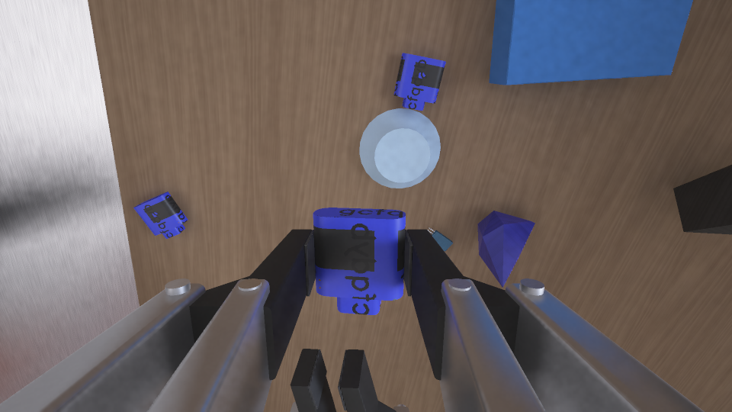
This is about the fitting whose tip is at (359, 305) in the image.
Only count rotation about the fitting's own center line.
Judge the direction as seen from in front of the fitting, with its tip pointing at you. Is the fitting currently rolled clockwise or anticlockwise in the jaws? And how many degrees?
Anticlockwise, 8°

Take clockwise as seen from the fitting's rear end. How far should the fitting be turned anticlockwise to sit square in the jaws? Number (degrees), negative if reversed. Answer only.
8

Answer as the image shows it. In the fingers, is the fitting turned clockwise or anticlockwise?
Clockwise
